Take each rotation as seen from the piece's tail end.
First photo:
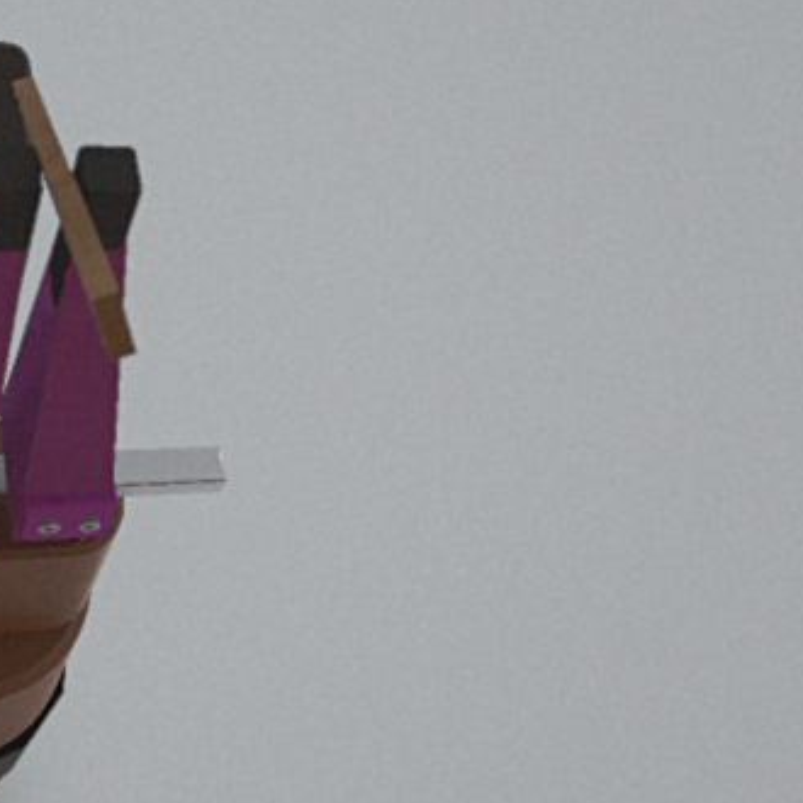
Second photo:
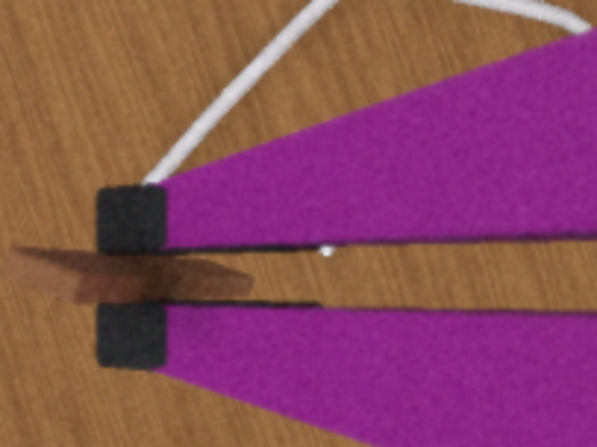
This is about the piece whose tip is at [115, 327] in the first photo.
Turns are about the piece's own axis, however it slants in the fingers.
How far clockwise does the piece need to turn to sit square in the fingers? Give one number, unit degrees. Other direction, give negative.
-19.3
